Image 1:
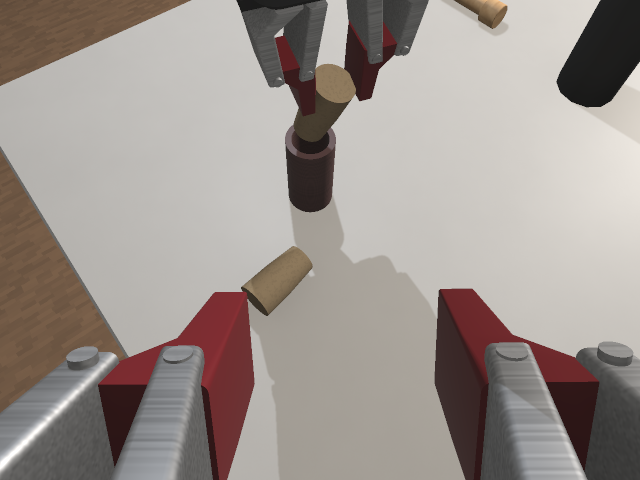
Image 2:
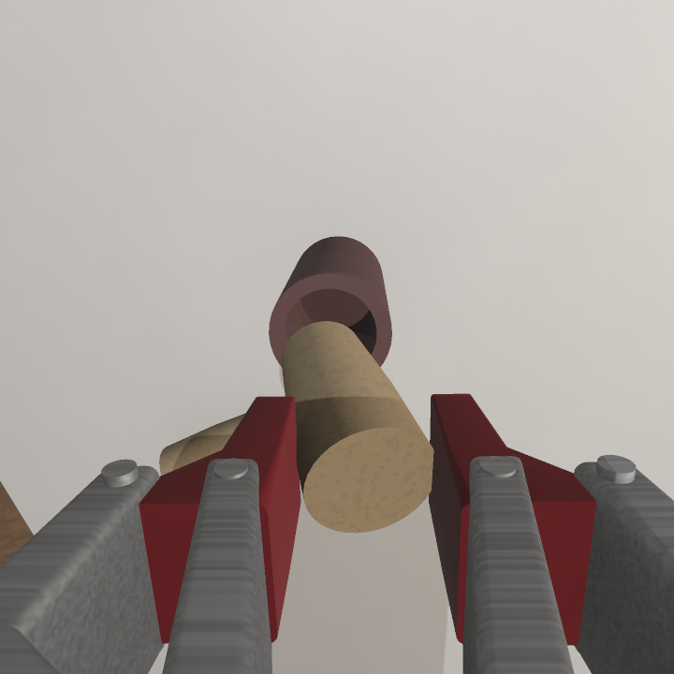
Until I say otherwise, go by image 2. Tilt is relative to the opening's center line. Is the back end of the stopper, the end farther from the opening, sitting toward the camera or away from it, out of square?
Away from it
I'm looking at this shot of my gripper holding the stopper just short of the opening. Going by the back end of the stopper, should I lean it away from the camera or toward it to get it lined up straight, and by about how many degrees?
Toward the camera, 9°
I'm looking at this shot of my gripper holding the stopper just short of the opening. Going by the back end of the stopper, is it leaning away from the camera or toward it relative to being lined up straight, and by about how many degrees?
Away from the camera, 9°
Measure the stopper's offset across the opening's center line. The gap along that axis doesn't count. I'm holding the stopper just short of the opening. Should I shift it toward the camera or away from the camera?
I should shift it toward the camera.
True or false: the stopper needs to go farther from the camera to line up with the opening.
False
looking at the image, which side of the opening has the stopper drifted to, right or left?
left
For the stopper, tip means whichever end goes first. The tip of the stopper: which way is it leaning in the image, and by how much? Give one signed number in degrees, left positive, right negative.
17°
